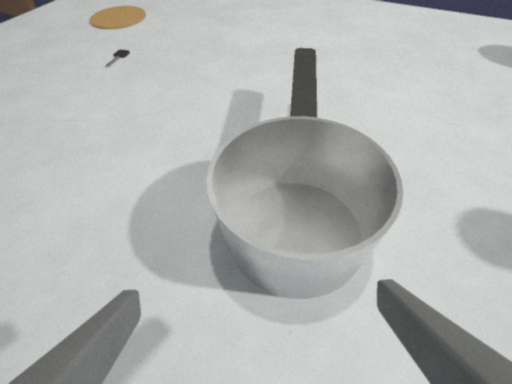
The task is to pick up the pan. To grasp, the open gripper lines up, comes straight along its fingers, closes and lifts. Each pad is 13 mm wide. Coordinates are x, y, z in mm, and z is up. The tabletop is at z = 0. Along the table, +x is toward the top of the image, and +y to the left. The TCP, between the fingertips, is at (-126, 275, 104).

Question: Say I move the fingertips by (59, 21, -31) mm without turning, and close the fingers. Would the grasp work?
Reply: No.
